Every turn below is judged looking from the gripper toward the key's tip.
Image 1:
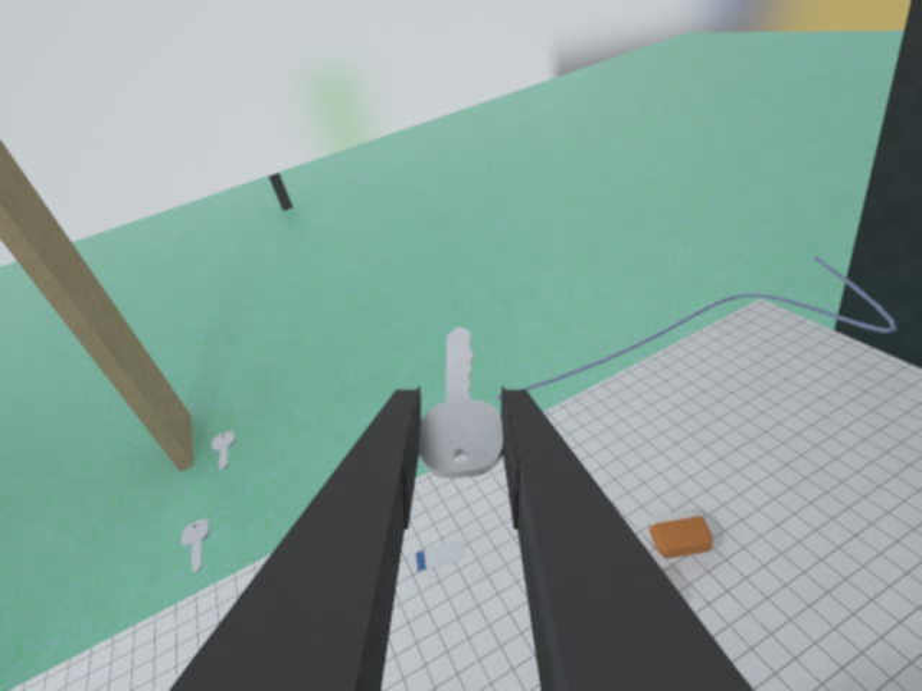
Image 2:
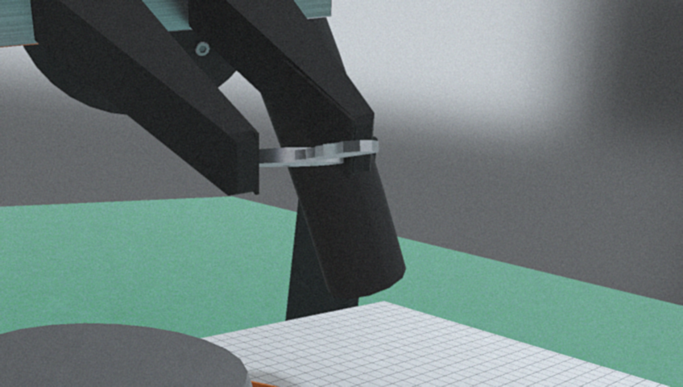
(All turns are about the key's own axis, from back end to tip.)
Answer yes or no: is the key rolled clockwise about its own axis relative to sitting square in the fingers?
No
